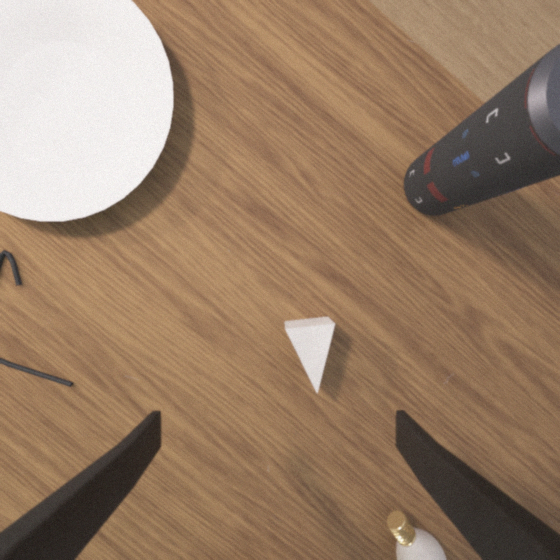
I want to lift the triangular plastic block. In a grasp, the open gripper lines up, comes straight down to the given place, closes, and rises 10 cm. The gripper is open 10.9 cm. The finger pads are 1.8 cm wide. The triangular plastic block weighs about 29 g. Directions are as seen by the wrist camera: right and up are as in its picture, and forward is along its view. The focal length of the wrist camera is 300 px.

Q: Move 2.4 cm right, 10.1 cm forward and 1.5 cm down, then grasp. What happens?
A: It's held firmly, and lifts cleanly.
